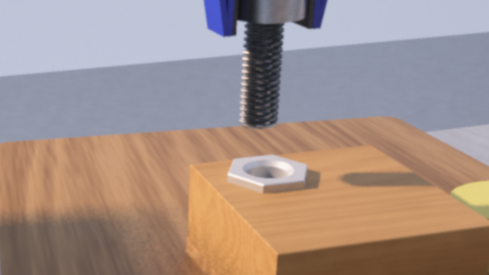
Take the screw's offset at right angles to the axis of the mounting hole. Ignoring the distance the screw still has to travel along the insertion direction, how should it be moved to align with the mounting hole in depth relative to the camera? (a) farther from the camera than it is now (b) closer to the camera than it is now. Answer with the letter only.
a

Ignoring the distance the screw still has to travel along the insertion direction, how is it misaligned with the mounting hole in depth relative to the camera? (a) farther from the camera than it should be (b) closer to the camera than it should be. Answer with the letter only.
b

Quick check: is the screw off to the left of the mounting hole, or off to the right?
It's off to the left.

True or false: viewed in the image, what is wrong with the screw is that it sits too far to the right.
False
